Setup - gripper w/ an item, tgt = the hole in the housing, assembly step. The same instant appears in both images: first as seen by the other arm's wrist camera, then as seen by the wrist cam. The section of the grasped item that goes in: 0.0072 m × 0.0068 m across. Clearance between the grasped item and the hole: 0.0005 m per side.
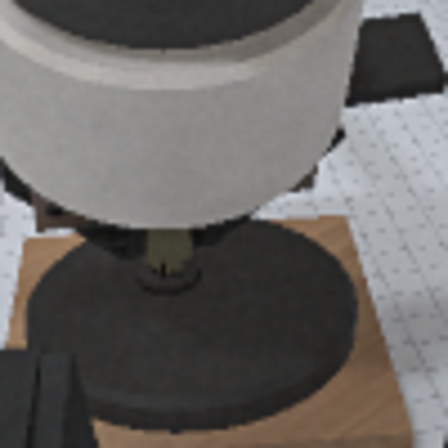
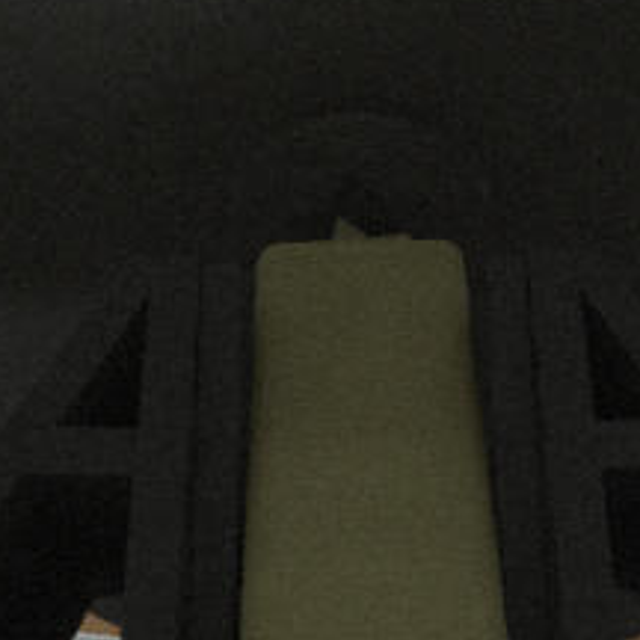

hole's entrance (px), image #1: [168, 269]
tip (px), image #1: [168, 267]
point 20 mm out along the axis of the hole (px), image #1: [162, 199]
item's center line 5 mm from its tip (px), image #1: [166, 249]
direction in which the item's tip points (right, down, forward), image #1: [0.05, 0.89, 0.45]
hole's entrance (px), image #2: [359, 230]
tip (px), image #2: [358, 263]
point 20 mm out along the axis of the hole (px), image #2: [368, 458]
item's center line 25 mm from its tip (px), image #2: [369, 572]
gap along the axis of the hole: 2 mm
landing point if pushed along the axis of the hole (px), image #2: [358, 248]
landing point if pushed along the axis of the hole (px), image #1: [168, 272]
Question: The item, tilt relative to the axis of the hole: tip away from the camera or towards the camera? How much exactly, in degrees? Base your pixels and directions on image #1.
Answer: 0 deg
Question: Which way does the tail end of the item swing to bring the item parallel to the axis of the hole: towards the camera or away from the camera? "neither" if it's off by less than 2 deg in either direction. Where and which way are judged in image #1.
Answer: neither
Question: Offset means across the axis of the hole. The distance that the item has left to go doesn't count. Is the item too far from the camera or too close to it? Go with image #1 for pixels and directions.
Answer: Too close to the camera, by 1 mm.
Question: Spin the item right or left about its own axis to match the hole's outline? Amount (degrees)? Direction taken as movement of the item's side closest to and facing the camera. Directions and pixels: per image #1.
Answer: left, 9 deg
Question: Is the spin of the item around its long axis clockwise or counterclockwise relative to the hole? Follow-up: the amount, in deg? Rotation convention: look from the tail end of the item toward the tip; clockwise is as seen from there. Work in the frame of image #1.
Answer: counterclockwise, 9 deg
